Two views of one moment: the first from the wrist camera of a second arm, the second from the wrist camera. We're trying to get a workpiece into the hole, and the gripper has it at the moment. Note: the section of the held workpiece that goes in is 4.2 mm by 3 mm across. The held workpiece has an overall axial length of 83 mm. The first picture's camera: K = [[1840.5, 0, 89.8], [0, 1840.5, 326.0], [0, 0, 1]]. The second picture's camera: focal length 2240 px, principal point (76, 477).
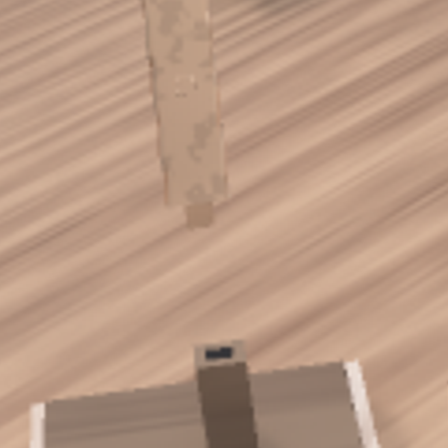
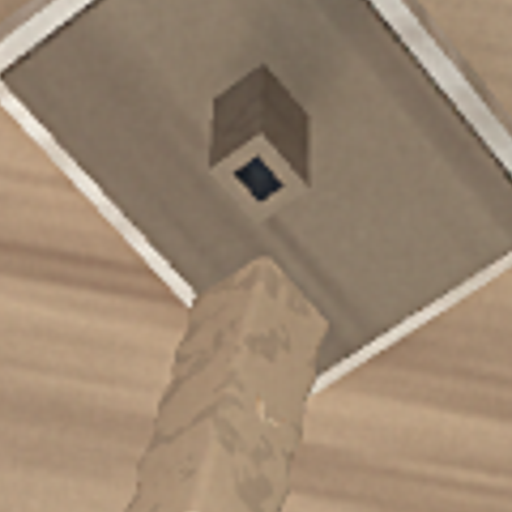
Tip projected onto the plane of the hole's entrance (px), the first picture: (220, 359)
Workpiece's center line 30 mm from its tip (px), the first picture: (178, 29)
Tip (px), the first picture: (201, 224)
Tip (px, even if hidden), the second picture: (267, 285)
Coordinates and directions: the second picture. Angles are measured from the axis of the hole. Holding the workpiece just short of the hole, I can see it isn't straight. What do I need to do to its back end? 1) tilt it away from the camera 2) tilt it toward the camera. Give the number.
2
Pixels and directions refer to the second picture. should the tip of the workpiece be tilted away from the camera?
yes
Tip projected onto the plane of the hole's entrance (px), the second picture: (271, 169)
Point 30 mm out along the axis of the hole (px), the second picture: (253, 328)
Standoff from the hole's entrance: 24.1 mm
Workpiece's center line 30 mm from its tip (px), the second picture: (212, 484)
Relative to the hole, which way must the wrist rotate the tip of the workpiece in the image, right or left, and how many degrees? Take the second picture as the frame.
Left, 8 degrees
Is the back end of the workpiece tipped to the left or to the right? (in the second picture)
left
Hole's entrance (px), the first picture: (219, 353)
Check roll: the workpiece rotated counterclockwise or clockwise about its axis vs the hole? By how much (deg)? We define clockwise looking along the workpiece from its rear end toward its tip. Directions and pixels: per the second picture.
Can't tell exactly from this view: probably between 8° clockwise and 19° counterclockwise. I'd look again from closer, or from another side.
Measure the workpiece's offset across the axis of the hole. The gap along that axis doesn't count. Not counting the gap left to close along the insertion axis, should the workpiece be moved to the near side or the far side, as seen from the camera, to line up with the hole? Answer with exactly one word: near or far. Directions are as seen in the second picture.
far
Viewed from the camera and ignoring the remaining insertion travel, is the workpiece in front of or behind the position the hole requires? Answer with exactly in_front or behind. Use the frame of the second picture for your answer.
in_front
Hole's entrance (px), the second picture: (258, 179)
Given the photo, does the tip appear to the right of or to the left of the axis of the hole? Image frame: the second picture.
Right
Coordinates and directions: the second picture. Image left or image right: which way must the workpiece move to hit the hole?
Image left
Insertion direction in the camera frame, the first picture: [0.16, 0.85, 0.50]
